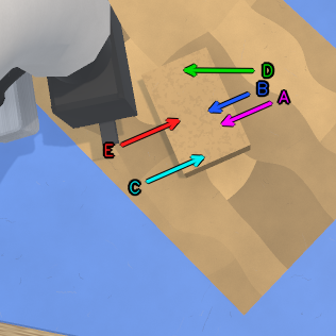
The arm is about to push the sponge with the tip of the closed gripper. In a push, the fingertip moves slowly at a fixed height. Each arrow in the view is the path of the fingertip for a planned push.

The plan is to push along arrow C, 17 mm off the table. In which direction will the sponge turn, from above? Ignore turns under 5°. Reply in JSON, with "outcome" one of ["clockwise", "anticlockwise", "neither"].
{"outcome": "anticlockwise"}
